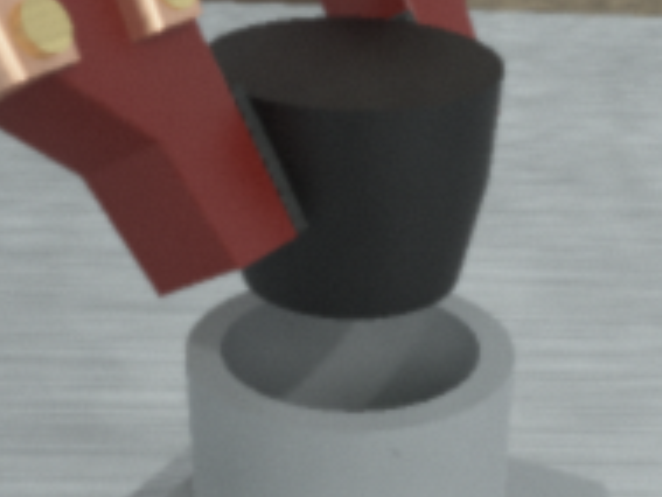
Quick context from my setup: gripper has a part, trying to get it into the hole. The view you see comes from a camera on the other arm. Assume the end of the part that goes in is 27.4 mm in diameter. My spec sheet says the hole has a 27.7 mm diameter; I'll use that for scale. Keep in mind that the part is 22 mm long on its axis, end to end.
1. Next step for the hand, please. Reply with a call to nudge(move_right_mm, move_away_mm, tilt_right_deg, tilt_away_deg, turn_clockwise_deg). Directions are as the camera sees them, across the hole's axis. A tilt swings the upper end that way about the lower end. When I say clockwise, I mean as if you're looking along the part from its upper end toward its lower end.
nudge(0.1, 0.1, 0, 0, 0)
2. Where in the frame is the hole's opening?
(351, 345)
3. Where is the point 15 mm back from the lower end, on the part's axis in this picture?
(352, 130)
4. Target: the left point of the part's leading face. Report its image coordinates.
(241, 268)
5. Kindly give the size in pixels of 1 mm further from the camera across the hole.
4.5
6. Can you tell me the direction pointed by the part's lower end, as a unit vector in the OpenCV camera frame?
[-0.05, 0.84, 0.54]
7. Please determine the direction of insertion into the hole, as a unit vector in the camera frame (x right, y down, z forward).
[-0.05, 0.84, 0.54]
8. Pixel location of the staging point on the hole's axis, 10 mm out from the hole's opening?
(352, 260)
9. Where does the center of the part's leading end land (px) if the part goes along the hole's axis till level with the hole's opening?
(350, 346)
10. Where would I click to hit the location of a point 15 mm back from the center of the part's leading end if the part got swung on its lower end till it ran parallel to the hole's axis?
(352, 130)
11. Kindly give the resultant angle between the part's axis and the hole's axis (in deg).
0
